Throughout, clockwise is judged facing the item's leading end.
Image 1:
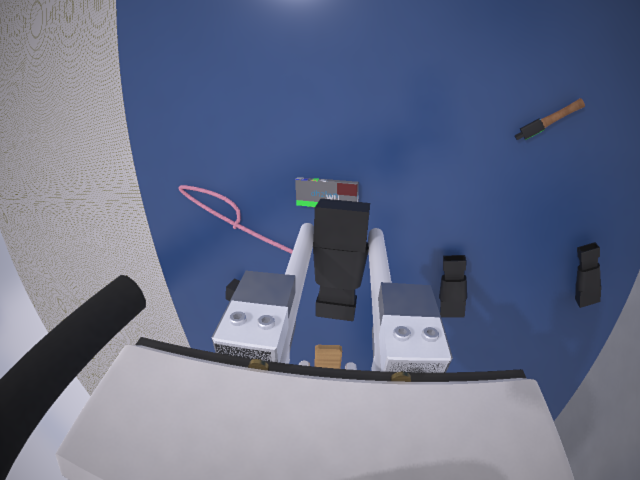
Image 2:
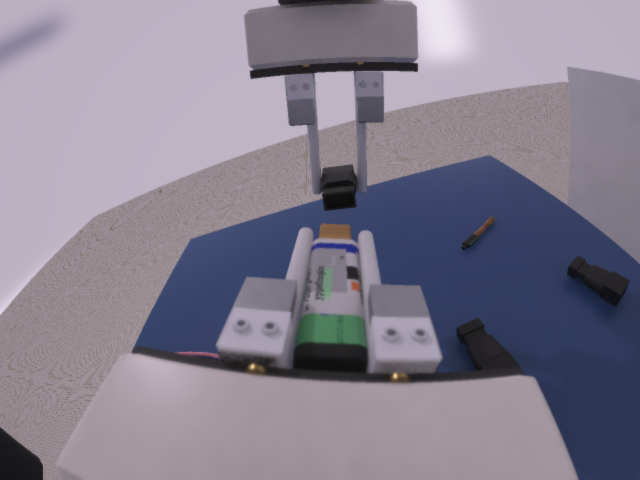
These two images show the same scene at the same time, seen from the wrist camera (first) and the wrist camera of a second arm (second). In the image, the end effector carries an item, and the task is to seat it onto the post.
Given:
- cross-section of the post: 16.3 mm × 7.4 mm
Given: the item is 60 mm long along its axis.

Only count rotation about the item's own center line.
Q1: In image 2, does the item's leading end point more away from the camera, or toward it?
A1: Toward

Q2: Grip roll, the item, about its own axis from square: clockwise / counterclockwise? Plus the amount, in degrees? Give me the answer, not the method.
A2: 5 degrees counterclockwise

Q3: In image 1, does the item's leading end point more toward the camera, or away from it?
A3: Away
